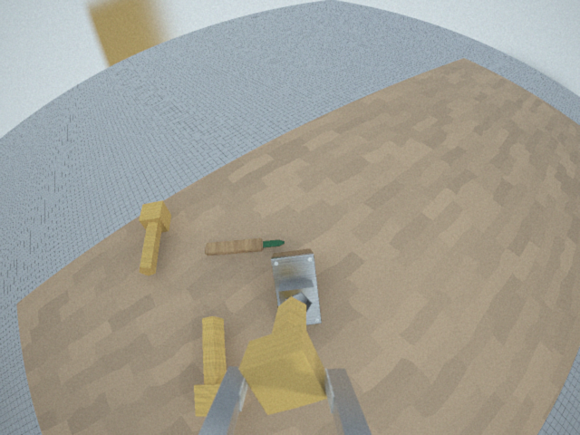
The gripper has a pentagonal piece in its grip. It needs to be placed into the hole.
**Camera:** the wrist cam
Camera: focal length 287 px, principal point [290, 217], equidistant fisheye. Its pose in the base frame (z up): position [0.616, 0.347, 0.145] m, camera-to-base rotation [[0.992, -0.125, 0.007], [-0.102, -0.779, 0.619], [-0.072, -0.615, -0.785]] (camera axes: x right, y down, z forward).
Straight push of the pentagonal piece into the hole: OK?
No. Tilt the pentagonal piece's rear end 4° right and 4° closer to the camera, pivoting on its tip. Twist it 16° clockwise, as seen from its rear end. Move the pentagonal piece 6.0 mm right and 4.6 mm farther from the camera. Then push it straight in.

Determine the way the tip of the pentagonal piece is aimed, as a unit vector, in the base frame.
[0.07, 0.67, -0.74]

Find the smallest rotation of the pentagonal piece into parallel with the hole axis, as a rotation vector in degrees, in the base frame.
[-4, 3, 2]

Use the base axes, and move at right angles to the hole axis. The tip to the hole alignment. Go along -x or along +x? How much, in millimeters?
5.8 mm +x
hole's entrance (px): [298, 305]
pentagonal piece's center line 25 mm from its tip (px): [291, 320]
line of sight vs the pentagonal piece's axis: 23°
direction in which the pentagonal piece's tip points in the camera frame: [0.05, -0.07, 1.00]

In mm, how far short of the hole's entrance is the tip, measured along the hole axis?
Unclear from this far: roughly 0 to 30 mm. A closer look would help.
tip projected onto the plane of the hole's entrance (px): [292, 301]
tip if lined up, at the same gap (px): [299, 313]
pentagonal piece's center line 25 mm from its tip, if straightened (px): [292, 318]
